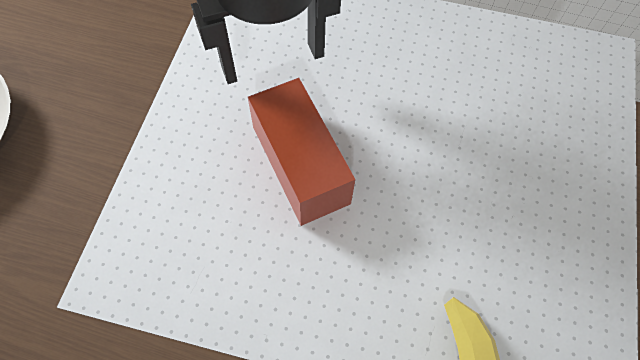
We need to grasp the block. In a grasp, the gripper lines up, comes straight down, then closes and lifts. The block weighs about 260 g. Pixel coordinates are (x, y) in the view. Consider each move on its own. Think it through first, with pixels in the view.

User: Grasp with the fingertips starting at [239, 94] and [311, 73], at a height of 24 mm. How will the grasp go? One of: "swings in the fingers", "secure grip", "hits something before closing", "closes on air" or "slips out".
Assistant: Way in: clear.
Between the pads: nothing. They close 10 mm to the side of it.
Answer: closes on air

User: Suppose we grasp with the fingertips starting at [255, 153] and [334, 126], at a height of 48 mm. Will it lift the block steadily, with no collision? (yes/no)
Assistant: Way in: clear.
The fingers overlap it by 4 mm from their tips.
Width at the pads: 50 mm
Once gripped, the pads press on it head-on.
Weight: about 260 g
Center of mass: [300, 151], 1 mm horizontally from the middle of where it's gripped
The pads can hold that.
Answer: yes

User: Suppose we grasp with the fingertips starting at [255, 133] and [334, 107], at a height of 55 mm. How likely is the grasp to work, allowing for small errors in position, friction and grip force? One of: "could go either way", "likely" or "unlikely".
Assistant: Way in: clear.
Between the pads: nothing. They close 3 mm short of it.
Answer: unlikely

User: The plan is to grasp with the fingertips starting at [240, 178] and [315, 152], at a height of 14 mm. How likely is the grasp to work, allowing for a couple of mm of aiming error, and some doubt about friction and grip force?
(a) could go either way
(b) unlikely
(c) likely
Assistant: Way in: a finger hits the block at [328, 136].
Answer: b

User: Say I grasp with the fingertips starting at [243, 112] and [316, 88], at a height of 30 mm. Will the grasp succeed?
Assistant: Way in: clear.
The fingers overlap it by 23 mm from their tips.
Width at the pads: 49 mm
Once gripped, the pads press on it head-on.
Weight: about 260 g
Center of mass: [300, 151], 53 mm horizontally from the middle of where it's gripped
The pads can hold that.
Answer: Yes.
